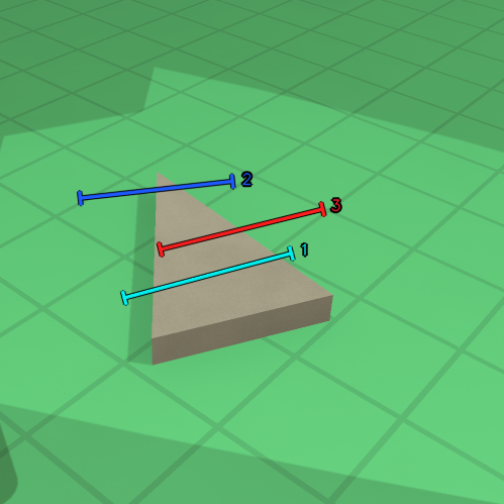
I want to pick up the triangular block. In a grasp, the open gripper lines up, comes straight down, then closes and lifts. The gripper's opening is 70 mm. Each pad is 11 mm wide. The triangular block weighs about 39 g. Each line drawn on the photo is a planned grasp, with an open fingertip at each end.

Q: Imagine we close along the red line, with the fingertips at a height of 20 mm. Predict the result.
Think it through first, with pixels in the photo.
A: Open fingertips: [160, 249] and [322, 209]
Way in: clear.
Between the pads: nothing. They close 7 mm short of it.
Answer: The fingers miss it, and close on air.
